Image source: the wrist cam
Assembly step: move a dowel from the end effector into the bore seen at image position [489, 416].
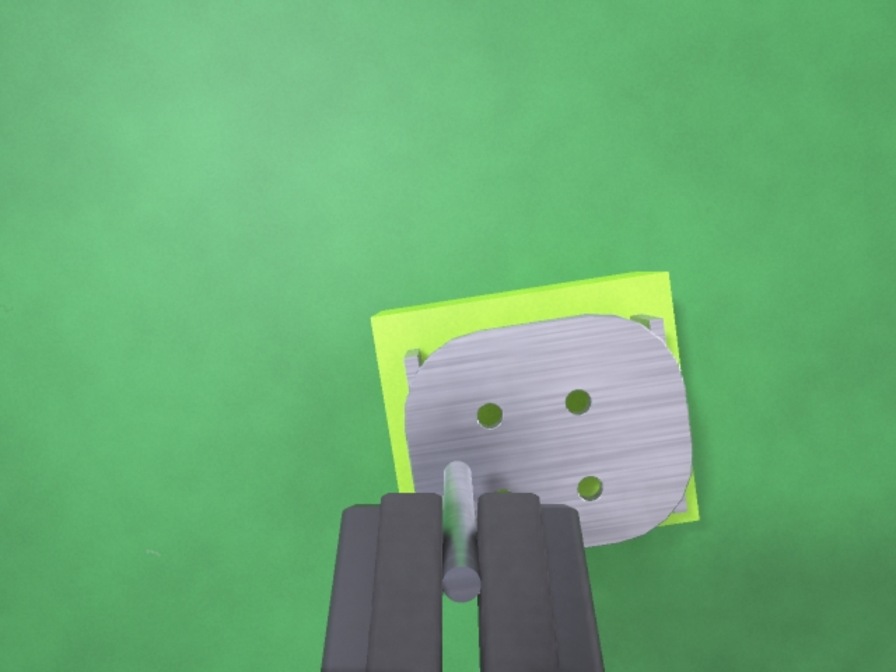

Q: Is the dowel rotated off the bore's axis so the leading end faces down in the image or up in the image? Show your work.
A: Leading end at (457, 474)
30 mm back along its center line: (460, 553)
If it were straight, that would be at (461, 537)
The difference has a component of 16.0 px down in the image
At about 7.03 px/mm, that's 16.0 / 7.03 = 2.3 mm
Its back end leans asin(2.3 / 30) = 4° that way, so its leading end points up in the image
=> Up

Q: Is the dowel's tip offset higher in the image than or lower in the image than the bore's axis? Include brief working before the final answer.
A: Leading end at (457, 474), bore at (489, 416)
Gap along the axis ≈ 22.0 mm
Pushed straight in, it lands at (455, 444)
Its miss has a component of 28.0 px down in the image
Scale that way ≈ 4.64 px/mm
Offset = 28.0 / 4.64 = 6.0 mm
=> Lower

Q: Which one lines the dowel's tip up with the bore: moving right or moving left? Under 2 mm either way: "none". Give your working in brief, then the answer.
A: Leading end at (457, 474), bore at (489, 416)
Gap along the axis ≈ 22.0 mm
Pushed straight in, it lands at (455, 444)
Its miss has a component of 34.4 px left
Scale that way ≈ 4.71 px/mm
Offset = 34.4 / 4.71 = 7.3 mm
=> Right

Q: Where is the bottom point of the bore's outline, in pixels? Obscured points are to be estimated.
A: (489, 428)

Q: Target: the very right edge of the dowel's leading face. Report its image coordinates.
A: (471, 474)

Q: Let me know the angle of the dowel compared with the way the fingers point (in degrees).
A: 32

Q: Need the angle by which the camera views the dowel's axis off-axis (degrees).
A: 21

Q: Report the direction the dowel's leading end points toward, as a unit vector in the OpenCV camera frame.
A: [0.00, -0.17, 0.99]
